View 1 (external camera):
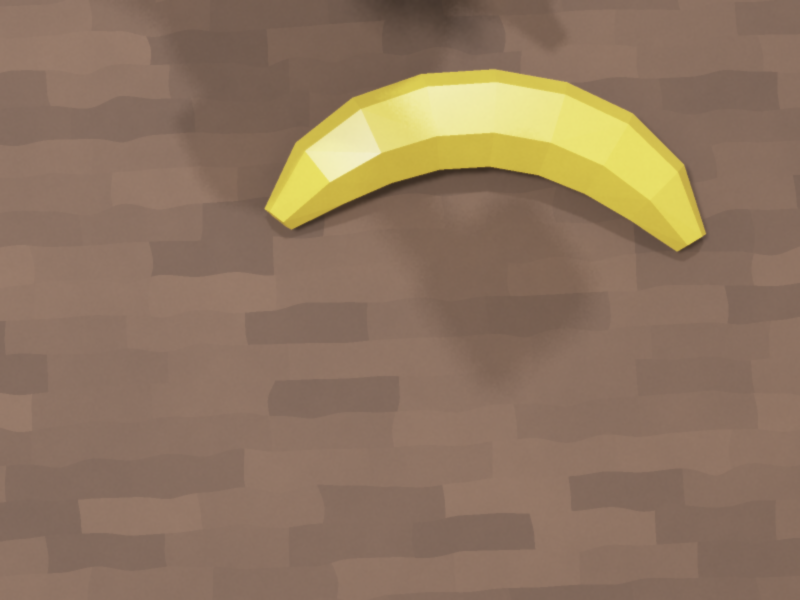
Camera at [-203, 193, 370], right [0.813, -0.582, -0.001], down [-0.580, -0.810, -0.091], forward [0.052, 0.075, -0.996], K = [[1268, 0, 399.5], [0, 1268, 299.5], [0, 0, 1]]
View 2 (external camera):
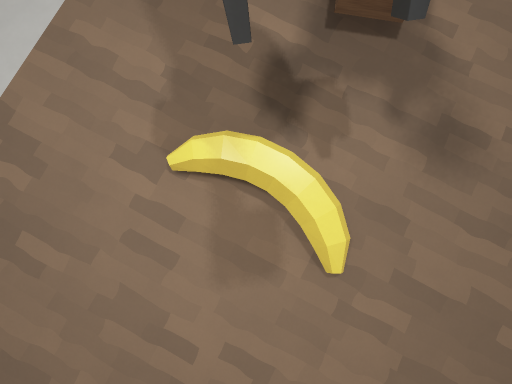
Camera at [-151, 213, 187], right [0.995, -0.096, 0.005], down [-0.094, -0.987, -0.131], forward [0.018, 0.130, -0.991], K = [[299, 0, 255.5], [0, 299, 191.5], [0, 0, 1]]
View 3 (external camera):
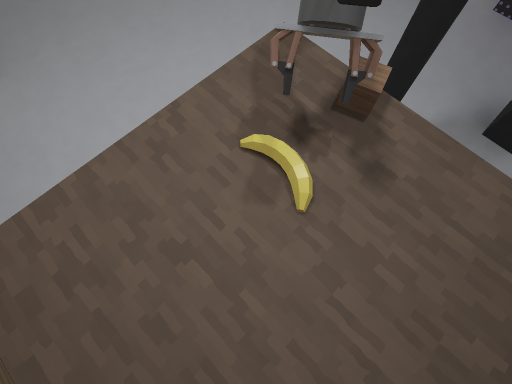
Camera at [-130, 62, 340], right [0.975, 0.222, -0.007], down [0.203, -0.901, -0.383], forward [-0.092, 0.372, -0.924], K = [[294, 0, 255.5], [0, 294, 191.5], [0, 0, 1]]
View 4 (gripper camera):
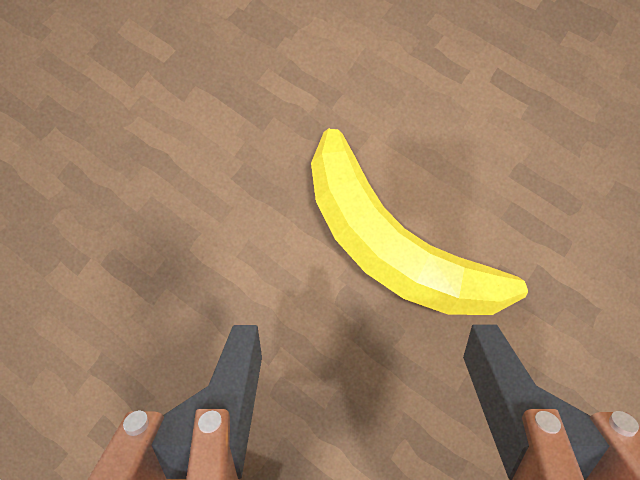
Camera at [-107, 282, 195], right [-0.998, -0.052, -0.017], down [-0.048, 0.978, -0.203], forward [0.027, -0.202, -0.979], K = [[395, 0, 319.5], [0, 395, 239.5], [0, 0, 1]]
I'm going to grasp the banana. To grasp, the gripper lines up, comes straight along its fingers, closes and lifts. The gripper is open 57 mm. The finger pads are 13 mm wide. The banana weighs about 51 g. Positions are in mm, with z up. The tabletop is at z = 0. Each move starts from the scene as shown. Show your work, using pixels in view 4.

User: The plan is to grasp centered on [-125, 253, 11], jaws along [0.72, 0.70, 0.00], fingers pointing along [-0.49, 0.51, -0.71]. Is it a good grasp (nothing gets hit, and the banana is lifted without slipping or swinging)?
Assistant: Open fingertips: [322, 301] and [411, 222]
Their height above the table: 11 mm
Way in: clear.
The fingers overlap it by 25 mm from their tips.
Width at the pads: 27 mm
Once gripped, the pads press on it head-on.
Weight: about 51 g
Center of mass: [394, 238]
The pads can hold that.
Answer: Yes

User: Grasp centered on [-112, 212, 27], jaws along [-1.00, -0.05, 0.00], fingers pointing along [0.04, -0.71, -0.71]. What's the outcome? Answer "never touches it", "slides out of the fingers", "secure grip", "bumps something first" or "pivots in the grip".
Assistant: Open fingertips: [283, 166] and [409, 165]
Their height above the table: 27 mm
Way in: clear.
The fingers overlap it by 2 mm from their tips.
They meet a corner or a slope.
That's too steep for friction to hold.
Answer: slides out of the fingers
